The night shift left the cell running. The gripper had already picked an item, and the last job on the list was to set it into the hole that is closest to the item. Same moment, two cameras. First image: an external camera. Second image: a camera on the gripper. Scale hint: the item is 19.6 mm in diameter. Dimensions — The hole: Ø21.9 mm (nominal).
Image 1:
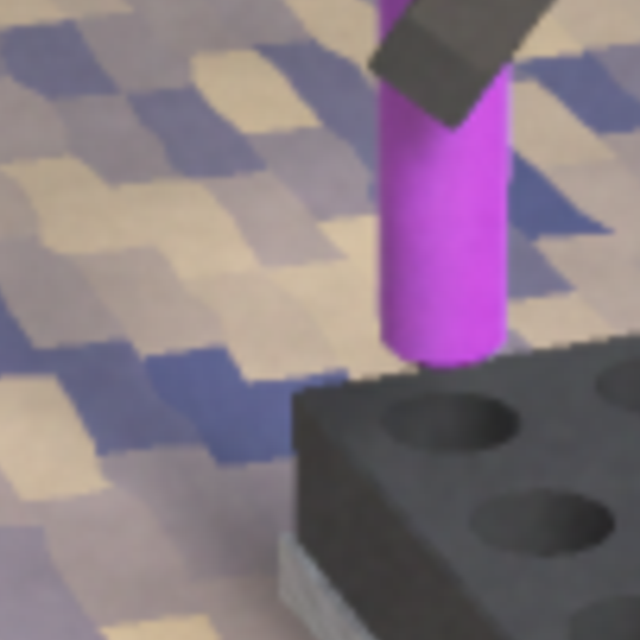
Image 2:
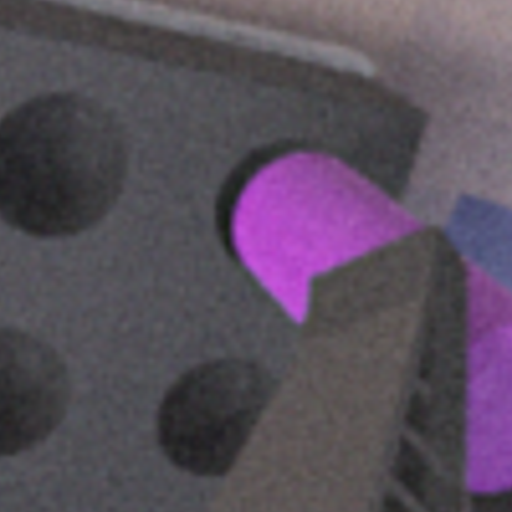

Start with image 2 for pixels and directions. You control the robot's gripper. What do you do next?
Move the item 3.5 mm to the right and 5.2 mm toward the bottom of the picture. Then guide it straight in.
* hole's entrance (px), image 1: (451, 422)
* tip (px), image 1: (442, 346)
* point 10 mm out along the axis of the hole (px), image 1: (452, 363)
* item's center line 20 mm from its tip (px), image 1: (443, 226)
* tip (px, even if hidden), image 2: (297, 215)
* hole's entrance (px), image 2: (282, 207)
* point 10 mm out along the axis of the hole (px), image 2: (306, 230)
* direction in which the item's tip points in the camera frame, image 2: [-0.47, -0.27, 0.84]
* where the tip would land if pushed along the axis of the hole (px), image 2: (258, 179)
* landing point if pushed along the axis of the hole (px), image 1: (441, 439)
